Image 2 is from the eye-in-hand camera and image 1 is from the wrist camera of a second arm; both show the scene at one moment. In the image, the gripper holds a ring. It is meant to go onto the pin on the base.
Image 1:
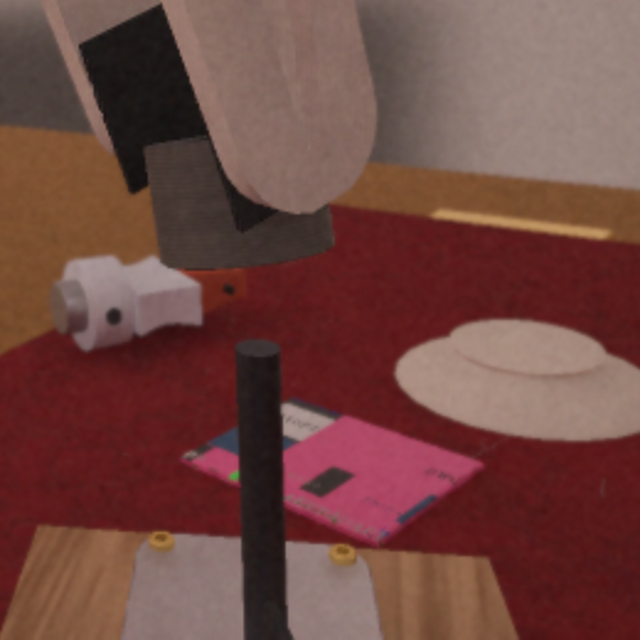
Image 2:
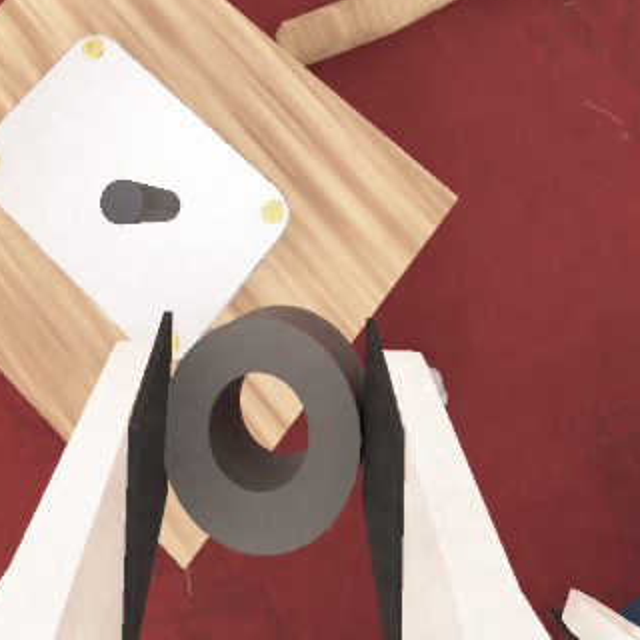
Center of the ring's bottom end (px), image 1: (246, 254)
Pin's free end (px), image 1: (257, 347)
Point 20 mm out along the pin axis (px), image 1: (254, 236)
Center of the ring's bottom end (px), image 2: (283, 401)
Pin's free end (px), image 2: (121, 201)
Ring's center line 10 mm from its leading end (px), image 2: (268, 418)
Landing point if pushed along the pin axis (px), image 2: (281, 364)
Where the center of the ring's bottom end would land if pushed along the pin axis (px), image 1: (252, 452)
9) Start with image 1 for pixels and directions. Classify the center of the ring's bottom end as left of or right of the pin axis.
Left
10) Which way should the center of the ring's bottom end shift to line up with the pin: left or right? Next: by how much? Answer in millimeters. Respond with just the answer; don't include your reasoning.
Right, 1 mm
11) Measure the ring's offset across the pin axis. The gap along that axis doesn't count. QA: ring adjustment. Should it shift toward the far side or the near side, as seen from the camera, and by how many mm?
Far side, 38 mm
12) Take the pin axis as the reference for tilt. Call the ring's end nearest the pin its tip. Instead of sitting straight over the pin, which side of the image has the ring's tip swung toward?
Right
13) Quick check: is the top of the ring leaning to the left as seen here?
Yes.
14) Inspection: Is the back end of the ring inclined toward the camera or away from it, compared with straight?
The back end is inclined 9° away from the camera.
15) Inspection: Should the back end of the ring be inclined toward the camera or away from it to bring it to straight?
The back end should be inclined 9° toward the camera.
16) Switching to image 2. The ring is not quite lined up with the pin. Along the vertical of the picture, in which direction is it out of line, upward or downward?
Downward
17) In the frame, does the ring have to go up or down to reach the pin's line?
It has to go up in the frame.
